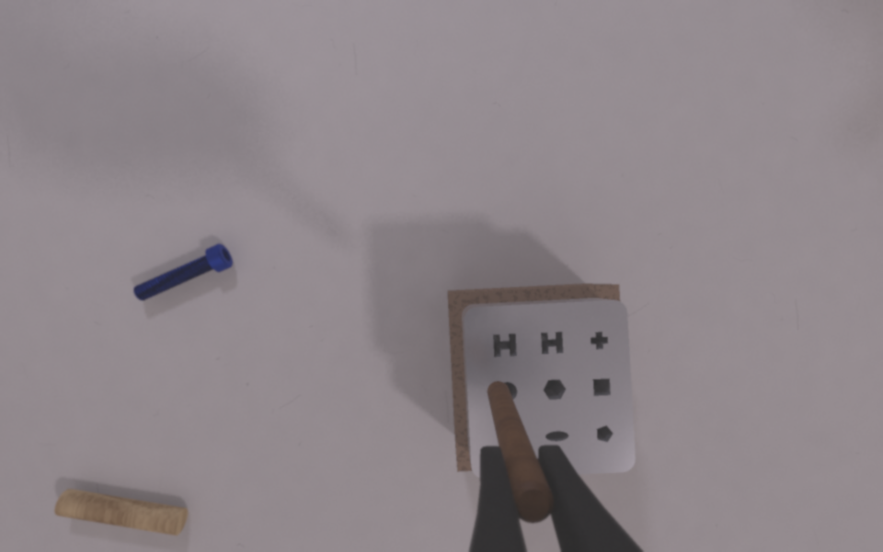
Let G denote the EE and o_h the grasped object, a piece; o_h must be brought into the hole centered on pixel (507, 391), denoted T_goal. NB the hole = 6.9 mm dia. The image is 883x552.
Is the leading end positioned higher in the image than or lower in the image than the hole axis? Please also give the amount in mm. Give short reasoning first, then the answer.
Leading end at (497, 391), hole at (507, 391)
Gap along the axis ≈ 25.4 mm
Pushed straight in, it lands at (489, 374)
Its miss has a component of 17.2 px toward the top of the picture
Scale that way ≈ 2.91 px/mm
Offset = 17.2 / 2.91 = 5.9 mm
Answer: 5.9 mm higher
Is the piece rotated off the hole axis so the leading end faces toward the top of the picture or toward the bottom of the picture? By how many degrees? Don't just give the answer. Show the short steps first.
Leading end at (497, 391)
50 mm back along its center line: (517, 453)
If it were straight, that would be at (526, 449)
The difference has a component of 4.1 px toward the bottom of the picture
At about 5.2 px/mm, that's 4.1 / 5.2 = 0.8 mm
Its tail end leans asin(0.8 / 50) = 1° that way, so its leading end points toward the top of the picture
Answer: 1° up
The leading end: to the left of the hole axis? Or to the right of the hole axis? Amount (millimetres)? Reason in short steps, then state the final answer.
Leading end at (497, 391), hole at (507, 391)
Gap along the axis ≈ 25.4 mm
Pushed straight in, it lands at (489, 374)
Its miss has a component of 17.5 px left
Scale that way ≈ 2.9 px/mm
Offset = 17.5 / 2.9 = 6.0 mm
Answer: 6.0 mm left
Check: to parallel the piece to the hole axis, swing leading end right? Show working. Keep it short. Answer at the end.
Leading end at (497, 391)
50 mm back along its center line: (517, 453)
If it were straight, that would be at (526, 449)
The difference has a component of 8.8 px left
At about 5.19 px/mm, that's 8.8 / 5.19 = 1.7 mm
Its tail end leans asin(1.7 / 50) = 2° that way, so its leading end points right
Answer: no
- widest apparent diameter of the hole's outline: 20 px
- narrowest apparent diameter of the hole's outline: 20 px
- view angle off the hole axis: 14°
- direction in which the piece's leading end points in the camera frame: [0.04, -0.01, 1.00]
